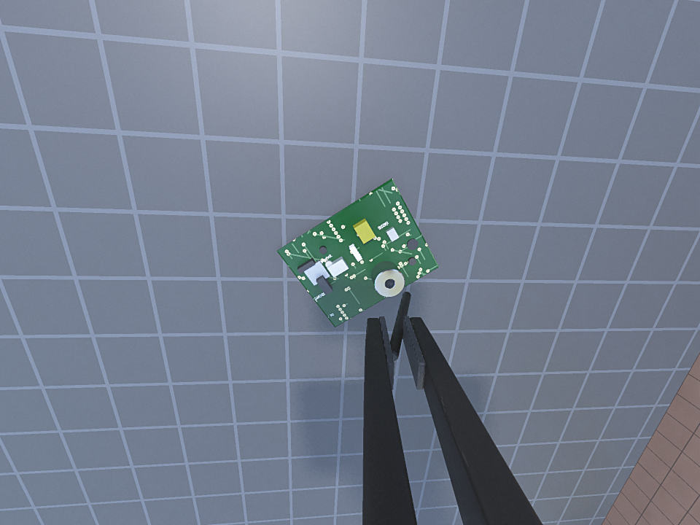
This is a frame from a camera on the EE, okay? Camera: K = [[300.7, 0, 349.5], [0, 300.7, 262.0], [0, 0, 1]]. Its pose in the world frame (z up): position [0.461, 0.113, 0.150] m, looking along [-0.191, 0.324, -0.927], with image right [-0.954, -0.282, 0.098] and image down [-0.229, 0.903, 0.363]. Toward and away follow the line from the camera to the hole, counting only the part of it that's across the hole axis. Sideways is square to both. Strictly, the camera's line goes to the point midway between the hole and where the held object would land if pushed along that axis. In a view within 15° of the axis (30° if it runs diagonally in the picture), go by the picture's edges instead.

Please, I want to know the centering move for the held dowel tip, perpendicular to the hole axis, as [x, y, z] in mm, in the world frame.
[3.9, 2.5, 0.0]
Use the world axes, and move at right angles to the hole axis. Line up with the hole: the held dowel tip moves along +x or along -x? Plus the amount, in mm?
+x, 3.9 mm
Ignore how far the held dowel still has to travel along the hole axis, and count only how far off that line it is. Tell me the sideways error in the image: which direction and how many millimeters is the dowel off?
Right, 4.5 mm
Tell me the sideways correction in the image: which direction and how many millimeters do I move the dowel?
Left, 4.5 mm
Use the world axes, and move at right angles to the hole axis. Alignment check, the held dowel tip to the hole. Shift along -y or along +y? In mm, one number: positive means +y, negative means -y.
2.5
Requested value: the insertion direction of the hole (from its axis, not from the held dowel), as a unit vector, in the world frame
[0.00, 0.00, -1.00]
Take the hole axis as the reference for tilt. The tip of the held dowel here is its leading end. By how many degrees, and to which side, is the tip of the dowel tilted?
20° to the right
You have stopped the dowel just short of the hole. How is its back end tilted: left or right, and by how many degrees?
Left, 20°
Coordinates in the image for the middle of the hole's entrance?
x=389, y=283
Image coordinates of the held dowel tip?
x=406, y=294
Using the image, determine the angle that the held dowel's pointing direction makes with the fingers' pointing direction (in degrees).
16°
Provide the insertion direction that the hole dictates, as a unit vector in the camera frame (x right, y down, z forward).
[-0.10, -0.36, 0.93]
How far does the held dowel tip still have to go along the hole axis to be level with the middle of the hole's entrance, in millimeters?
15.1 mm
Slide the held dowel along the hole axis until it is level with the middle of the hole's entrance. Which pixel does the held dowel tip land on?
x=398, y=281
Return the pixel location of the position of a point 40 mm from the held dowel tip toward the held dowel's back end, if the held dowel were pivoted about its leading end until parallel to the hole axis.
x=439, y=349
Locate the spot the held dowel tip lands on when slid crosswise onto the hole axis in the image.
x=397, y=297
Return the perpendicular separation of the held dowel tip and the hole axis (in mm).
4.6 mm
